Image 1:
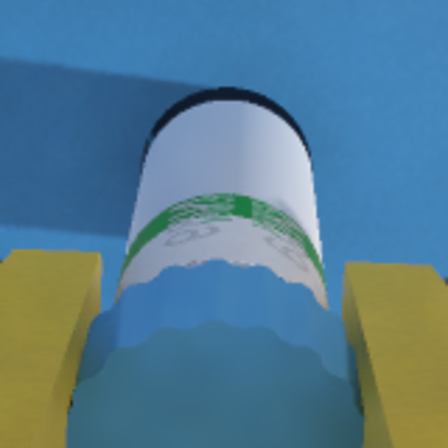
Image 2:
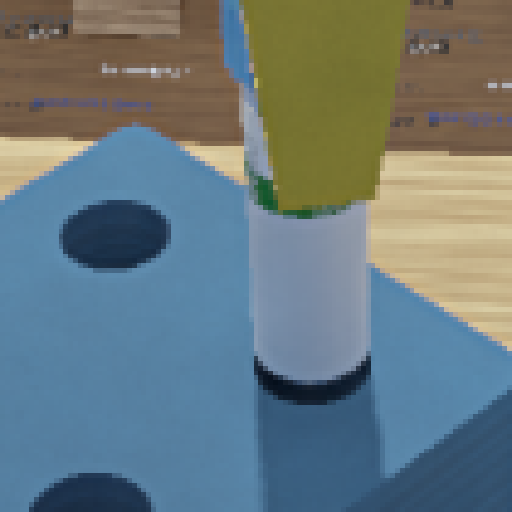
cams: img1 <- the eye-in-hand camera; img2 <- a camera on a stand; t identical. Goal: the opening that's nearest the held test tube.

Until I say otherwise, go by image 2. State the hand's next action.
It's lined up and straight, so guide it straight in.
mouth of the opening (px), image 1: (226, 170)
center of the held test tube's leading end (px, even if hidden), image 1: (227, 179)
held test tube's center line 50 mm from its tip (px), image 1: (217, 404)
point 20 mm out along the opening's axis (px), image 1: (223, 238)
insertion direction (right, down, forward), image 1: [-0.04, -0.19, 0.98]
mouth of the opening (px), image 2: (312, 364)
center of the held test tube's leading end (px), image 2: (311, 347)
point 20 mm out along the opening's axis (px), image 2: (309, 254)
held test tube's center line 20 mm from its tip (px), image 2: (308, 236)
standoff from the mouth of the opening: 3.0 mm
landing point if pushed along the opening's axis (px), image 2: (312, 363)
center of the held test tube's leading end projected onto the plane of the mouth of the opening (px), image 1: (227, 170)
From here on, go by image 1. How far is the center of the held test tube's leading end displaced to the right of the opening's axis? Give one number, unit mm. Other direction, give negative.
+0.1
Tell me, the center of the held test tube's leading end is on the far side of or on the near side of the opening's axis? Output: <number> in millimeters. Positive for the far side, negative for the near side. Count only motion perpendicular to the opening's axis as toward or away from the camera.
0.0
